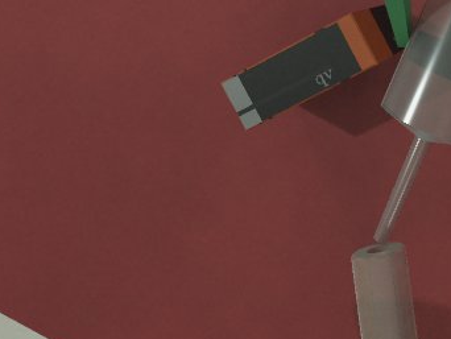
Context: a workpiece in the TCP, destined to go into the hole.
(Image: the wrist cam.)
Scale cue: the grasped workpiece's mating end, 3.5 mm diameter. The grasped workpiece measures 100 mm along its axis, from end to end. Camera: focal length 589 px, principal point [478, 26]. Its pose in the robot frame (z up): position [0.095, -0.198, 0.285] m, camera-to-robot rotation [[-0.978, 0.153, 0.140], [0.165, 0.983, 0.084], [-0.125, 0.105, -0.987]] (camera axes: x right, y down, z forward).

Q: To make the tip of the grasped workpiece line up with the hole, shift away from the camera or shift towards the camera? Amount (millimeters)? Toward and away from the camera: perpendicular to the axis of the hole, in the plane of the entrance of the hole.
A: 3 mm towards

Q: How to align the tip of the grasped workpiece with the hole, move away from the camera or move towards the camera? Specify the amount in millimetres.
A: 3 mm towards

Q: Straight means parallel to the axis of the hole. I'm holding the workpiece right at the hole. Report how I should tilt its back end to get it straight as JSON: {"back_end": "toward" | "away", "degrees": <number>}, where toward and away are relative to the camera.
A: {"back_end": "away", "degrees": 11}

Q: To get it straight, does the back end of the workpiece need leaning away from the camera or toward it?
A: Away from the camera

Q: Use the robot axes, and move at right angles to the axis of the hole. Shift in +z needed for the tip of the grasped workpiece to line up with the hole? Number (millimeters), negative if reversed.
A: 3

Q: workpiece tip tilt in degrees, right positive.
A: -30

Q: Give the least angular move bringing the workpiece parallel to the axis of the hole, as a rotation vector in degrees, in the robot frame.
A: [-1, -6, 31]

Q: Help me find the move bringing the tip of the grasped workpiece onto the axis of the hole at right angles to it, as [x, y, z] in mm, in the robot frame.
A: [-0.6, -0.6, 3.3]

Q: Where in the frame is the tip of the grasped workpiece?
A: [380, 240]

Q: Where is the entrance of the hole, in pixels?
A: [378, 249]

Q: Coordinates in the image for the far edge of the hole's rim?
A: [377, 246]

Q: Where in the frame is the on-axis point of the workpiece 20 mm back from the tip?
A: [420, 146]

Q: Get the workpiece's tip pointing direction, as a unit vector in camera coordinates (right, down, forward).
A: [-0.39, 0.92, -0.03]

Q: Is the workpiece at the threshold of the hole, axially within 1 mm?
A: Yes

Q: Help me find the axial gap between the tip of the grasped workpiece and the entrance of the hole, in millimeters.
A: 1

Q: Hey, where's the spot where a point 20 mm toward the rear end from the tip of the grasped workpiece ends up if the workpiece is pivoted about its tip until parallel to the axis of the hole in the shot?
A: [366, 138]

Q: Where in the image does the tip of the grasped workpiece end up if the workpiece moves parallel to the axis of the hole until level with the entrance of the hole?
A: [380, 244]
